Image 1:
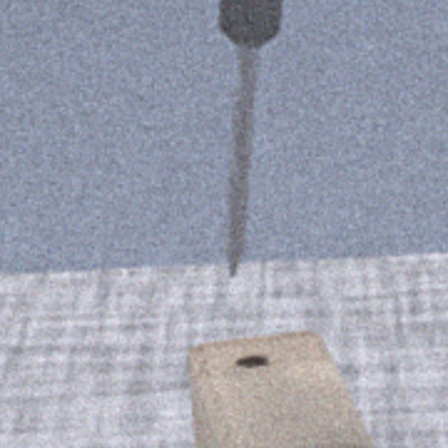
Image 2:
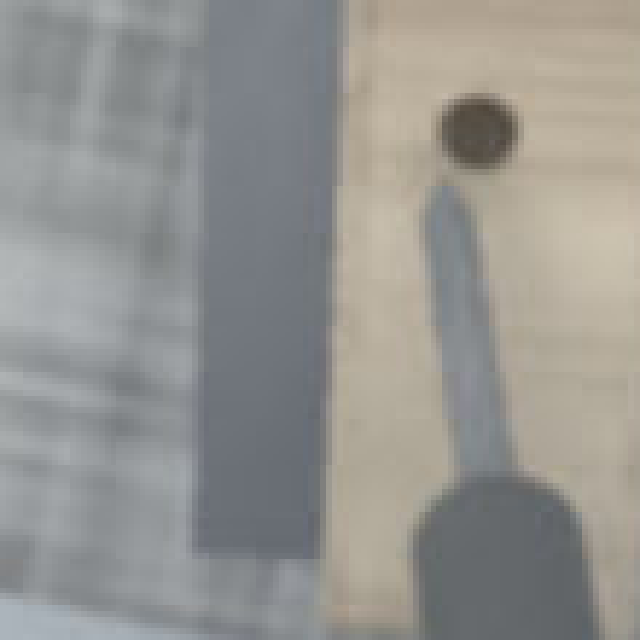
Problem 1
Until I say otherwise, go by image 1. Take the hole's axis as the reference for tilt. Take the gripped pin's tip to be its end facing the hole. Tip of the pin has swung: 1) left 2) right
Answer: 1

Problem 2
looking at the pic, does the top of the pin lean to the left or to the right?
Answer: right

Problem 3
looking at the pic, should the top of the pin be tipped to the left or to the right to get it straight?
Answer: left

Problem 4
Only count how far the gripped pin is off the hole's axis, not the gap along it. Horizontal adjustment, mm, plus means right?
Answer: 2.0 mm

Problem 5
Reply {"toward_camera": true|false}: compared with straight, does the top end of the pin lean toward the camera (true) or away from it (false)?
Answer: {"toward_camera": true}

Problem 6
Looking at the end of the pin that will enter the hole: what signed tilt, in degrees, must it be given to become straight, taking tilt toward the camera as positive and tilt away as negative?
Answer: 5°

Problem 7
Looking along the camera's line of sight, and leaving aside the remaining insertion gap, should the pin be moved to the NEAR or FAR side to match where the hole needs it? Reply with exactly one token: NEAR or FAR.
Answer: NEAR
